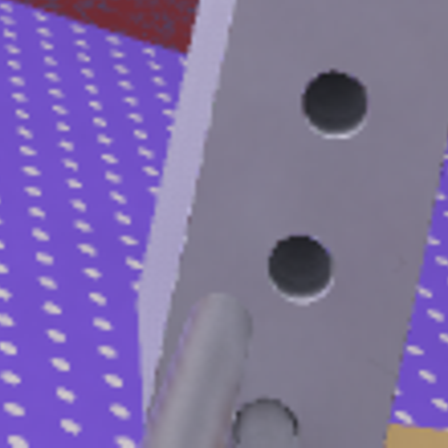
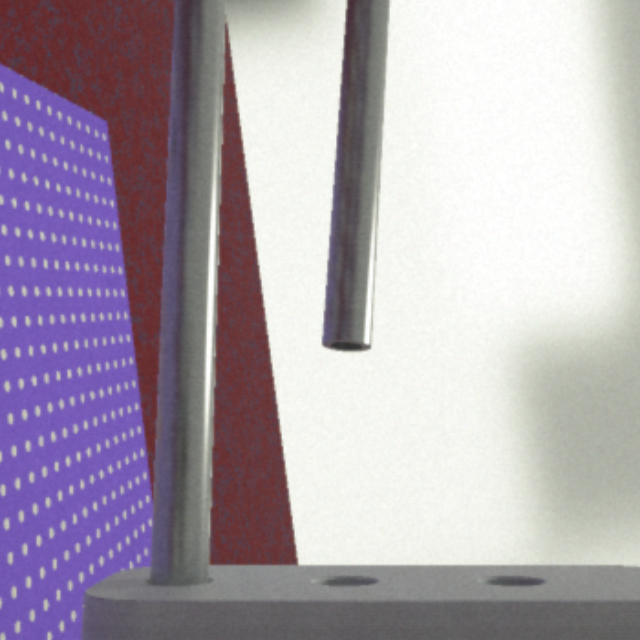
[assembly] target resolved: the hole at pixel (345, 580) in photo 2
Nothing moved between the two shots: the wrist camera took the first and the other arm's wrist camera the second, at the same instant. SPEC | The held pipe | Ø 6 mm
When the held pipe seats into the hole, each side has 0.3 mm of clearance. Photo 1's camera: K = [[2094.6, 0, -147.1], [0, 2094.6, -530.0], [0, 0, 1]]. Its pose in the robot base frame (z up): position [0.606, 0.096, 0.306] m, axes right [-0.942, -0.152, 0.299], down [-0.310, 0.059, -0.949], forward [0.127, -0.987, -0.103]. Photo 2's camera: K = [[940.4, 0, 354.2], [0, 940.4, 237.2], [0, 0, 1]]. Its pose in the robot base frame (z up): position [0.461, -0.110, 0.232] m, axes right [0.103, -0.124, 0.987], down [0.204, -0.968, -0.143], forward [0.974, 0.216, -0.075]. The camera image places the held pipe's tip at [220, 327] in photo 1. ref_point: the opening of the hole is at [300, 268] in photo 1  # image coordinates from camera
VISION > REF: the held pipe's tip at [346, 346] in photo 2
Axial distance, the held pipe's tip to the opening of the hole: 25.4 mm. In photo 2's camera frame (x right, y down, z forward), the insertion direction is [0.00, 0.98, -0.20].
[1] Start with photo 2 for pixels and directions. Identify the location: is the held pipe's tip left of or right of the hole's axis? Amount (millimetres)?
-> 0.1 mm right
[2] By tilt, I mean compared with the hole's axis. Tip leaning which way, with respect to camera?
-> Toward the camera.
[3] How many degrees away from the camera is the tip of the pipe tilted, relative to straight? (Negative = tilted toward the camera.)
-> -9°
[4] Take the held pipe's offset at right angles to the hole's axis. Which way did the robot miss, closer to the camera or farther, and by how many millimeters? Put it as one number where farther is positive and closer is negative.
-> +10.0 mm
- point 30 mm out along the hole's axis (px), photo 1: [333, 373]
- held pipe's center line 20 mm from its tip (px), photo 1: [202, 384]
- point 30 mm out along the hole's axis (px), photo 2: [345, 296]
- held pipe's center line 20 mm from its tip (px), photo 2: [356, 193]
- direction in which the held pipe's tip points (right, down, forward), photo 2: [-0.06, 0.94, -0.35]
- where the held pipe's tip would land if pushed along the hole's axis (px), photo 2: [346, 567]
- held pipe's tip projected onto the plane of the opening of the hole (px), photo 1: [206, 243]
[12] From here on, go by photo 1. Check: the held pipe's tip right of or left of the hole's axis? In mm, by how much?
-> 9.0 mm left
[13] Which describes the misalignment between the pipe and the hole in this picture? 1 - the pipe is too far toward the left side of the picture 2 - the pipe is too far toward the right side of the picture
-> 1
